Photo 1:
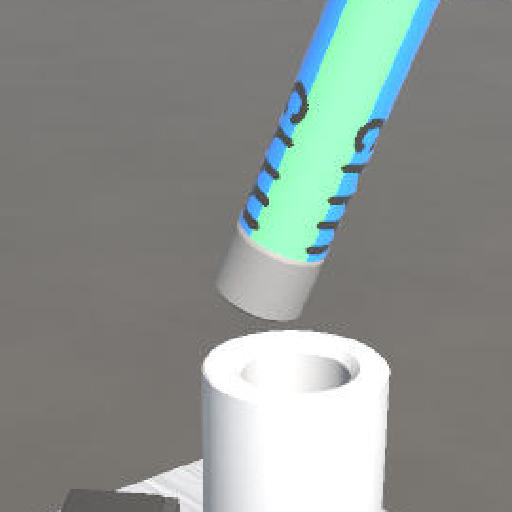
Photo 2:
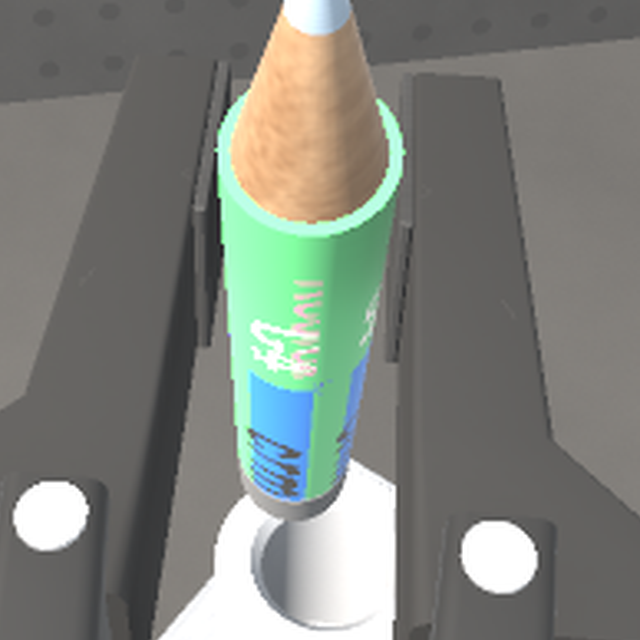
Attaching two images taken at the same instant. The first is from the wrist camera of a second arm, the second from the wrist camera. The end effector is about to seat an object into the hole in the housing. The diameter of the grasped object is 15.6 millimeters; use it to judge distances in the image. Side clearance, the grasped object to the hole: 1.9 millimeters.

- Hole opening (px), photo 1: (296, 365)
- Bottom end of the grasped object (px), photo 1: (256, 299)
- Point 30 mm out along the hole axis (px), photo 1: (299, 200)
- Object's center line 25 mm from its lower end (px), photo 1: (311, 170)
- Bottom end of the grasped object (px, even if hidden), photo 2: (293, 467)
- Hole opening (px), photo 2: (326, 559)
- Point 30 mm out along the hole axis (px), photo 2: (334, 432)
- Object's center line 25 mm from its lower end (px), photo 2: (296, 416)
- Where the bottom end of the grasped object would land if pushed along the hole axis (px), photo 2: (291, 523)
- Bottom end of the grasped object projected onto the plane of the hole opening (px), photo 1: (255, 373)
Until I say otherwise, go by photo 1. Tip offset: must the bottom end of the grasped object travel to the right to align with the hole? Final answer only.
Yes
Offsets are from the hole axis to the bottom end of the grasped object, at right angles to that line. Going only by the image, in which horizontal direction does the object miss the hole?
Leftward
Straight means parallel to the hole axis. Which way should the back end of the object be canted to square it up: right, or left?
It should be canted left.
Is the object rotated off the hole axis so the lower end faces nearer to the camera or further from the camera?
Further
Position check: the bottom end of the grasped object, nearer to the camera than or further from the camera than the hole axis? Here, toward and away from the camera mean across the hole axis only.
Nearer
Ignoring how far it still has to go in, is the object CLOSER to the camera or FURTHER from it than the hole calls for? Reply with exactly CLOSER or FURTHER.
CLOSER
